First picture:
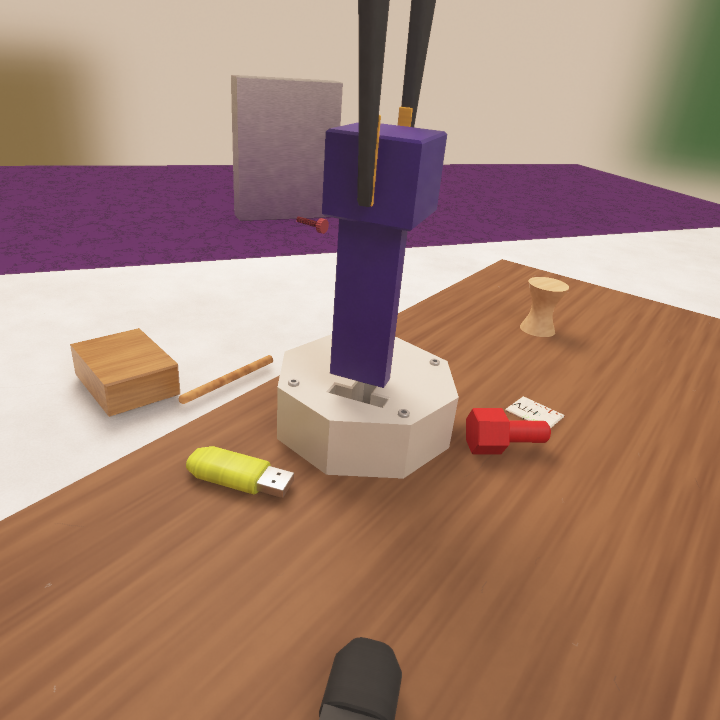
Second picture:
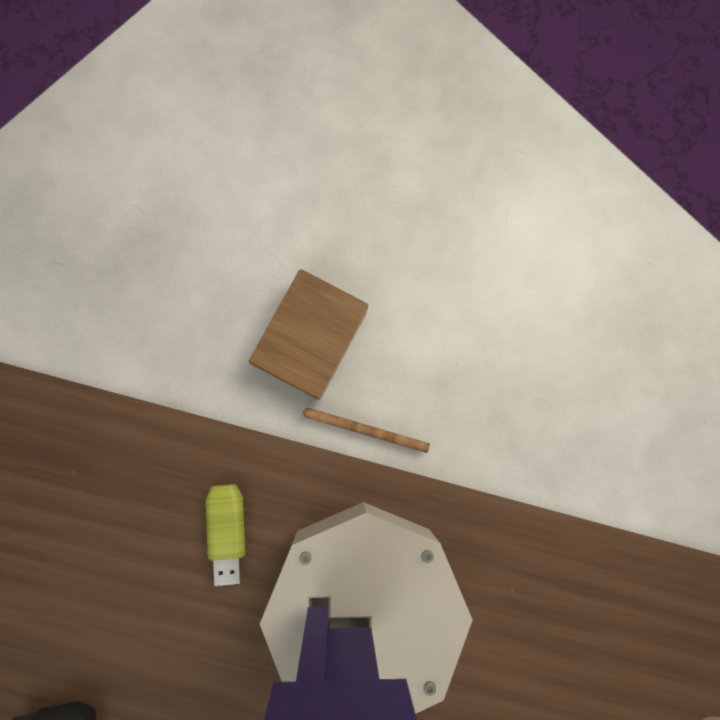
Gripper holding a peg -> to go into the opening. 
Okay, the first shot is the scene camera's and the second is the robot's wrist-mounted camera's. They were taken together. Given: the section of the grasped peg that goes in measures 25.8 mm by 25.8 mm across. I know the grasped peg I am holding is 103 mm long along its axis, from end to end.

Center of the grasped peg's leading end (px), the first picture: (366, 369)
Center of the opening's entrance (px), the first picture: (364, 385)
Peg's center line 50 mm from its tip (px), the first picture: (376, 265)
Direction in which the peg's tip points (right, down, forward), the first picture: [-0.07, 0.88, 0.48]
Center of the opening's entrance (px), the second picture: (339, 630)
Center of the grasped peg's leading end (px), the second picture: (339, 639)
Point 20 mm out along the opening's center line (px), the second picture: (339, 651)
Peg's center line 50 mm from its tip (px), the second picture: (339, 706)
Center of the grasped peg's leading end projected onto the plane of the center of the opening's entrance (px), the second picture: (339, 630)
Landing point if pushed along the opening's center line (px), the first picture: (365, 385)
